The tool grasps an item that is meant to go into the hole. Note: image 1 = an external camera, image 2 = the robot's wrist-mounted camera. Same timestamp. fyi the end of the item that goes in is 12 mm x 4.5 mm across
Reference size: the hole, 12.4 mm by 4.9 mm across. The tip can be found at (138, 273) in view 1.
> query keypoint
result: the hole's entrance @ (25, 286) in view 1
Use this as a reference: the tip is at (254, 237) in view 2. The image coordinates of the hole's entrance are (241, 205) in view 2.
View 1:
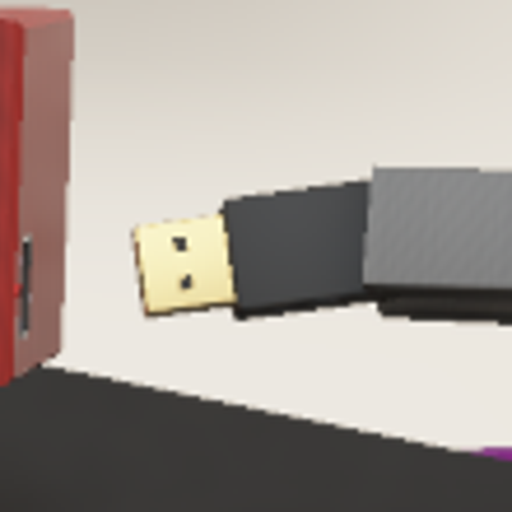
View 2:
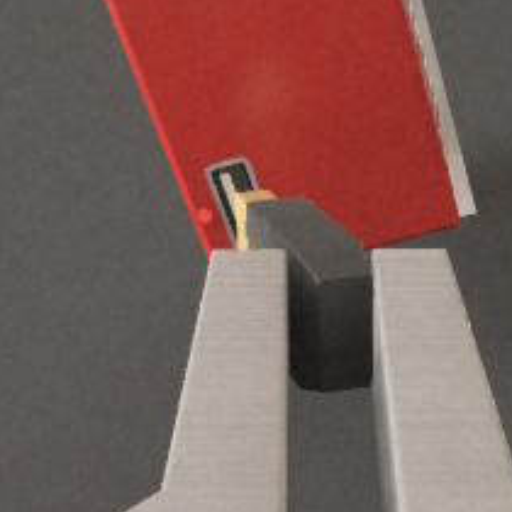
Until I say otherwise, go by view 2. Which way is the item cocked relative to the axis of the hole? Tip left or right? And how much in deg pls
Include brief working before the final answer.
Tip at (254, 237)
30 mm back along its center line: (320, 306)
If it were straight, that would be at (248, 370)
The difference has a component of 67.6 px right
At about 9.34 px/mm, that's 67.6 / 9.34 = 7.2 mm
Its tail end leans asin(7.2 / 30) = 14° that way, so its tip points left
So: 14° left
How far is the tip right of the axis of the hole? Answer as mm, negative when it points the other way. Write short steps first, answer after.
Tip at (254, 237), hole at (241, 205)
Gap along the axis ≈ 14.7 mm
Pushed straight in, it lands at (257, 185)
Its miss has a component of 14.8 px right
Scale that way ≈ 7.28 px/mm
Offset = 14.8 / 7.28 = 2.0 mm
So: 2.0
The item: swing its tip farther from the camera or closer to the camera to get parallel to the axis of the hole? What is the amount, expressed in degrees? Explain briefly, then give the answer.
Tip at (254, 237)
30 mm back along its center line: (320, 306)
If it were straight, that would be at (248, 370)
The difference has a component of 58.9 px closer to the camera
At about 7.84 px/mm, that's 58.9 / 7.84 = 7.5 mm
Its tail end leans asin(7.5 / 30) = 14° that way, so its tip points farther from the camera
So: 14° closer
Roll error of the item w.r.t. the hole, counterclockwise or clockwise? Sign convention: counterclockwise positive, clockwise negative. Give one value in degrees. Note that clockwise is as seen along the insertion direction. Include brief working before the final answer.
Across its tip, its midline runs from (237, 239) to (271, 235)
Matched to the hole, that would run from (238, 243) to (270, 230)
So it's rolled about 17° clockwise
So: -17
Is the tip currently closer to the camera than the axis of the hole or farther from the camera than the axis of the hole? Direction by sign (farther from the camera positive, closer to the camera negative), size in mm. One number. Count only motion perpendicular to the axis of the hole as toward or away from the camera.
-3.1
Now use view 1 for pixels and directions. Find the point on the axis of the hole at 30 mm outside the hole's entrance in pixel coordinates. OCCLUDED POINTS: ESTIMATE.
(248, 296)
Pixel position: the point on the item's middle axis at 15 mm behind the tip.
(250, 257)
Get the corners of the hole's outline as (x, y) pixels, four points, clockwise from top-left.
(23, 242), (31, 238), (27, 330), (20, 334)
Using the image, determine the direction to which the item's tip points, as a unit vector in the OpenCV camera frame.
[-0.99, 0.13, 0.03]
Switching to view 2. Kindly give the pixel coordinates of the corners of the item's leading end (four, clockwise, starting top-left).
(234, 192), (269, 189), (273, 280), (239, 284)
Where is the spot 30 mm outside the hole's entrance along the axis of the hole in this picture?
(233, 320)
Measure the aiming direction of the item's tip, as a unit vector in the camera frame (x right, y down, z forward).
[-0.27, -0.33, 0.91]
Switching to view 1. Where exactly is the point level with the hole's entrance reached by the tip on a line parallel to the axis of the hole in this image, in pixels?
(30, 268)
